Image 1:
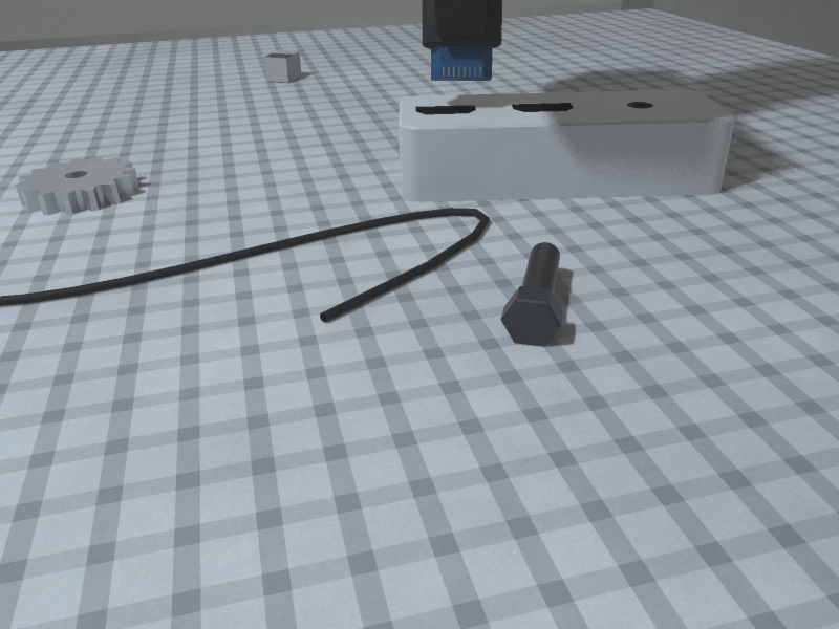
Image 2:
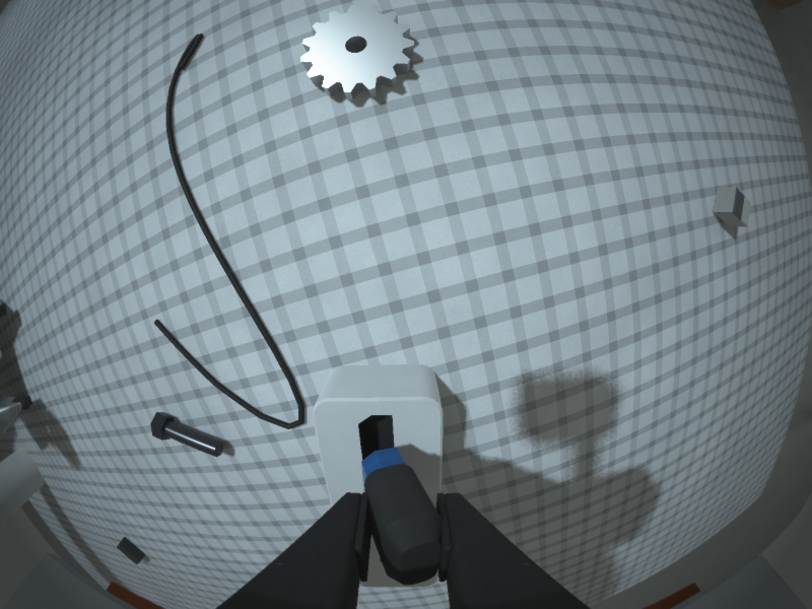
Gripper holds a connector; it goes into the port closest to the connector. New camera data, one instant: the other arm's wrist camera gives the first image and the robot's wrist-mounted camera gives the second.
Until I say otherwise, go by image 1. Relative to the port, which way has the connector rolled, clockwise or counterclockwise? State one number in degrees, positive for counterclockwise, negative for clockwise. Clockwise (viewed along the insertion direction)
-2

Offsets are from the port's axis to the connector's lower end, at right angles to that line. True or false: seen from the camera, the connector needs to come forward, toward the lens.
True

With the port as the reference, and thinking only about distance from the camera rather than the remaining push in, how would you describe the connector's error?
Further from the camera than the target

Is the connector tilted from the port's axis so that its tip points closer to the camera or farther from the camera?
closer

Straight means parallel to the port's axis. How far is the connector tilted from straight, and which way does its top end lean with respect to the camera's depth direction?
18 degrees, top end away from the camera
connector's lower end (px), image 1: [461, 79]
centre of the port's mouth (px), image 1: [445, 109]
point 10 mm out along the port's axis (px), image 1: [445, 84]
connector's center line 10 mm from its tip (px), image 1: [461, 52]
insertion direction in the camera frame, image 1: [0.02, 0.86, 0.51]
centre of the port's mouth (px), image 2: [377, 442]
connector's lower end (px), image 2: [379, 475]
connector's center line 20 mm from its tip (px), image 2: [397, 517]
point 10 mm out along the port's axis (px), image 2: [375, 460]
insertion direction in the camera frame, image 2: [-0.01, -0.22, 0.98]
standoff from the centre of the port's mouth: 11.4 mm
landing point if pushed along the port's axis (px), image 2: [381, 455]
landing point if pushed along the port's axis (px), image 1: [461, 108]
